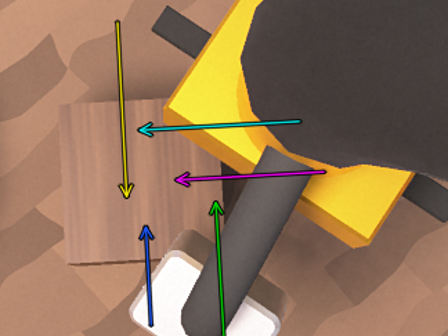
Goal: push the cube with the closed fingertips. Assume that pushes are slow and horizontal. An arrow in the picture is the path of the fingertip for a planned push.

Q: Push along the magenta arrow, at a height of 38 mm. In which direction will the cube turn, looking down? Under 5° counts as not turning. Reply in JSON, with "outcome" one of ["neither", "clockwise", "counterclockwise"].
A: {"outcome": "neither"}
